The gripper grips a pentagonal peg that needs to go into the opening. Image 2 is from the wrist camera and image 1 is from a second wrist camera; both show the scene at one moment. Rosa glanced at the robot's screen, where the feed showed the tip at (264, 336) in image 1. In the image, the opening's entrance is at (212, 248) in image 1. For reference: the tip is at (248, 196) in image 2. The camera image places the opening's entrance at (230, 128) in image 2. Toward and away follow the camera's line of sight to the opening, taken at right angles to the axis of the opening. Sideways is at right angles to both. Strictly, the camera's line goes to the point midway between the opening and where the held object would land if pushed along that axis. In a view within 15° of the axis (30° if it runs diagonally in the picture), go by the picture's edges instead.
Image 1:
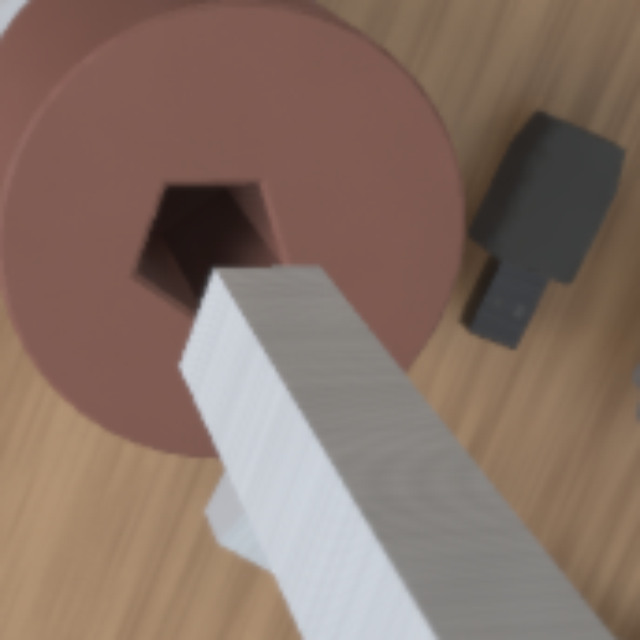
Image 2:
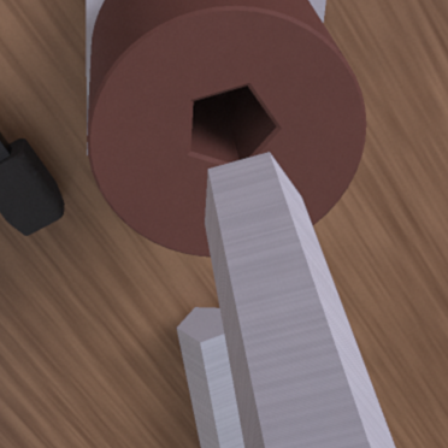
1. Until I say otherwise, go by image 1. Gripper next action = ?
It's lined up and straight, so guide it straight in.
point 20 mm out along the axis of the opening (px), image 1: (251, 311)
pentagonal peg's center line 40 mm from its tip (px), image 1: (390, 542)
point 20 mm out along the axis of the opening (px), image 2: (244, 179)
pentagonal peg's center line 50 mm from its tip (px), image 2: (307, 412)
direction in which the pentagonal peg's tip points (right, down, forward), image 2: [0.02, -0.46, 0.89]
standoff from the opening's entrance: 26 mm
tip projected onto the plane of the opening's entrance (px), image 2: (229, 127)
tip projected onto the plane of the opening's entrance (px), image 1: (211, 249)
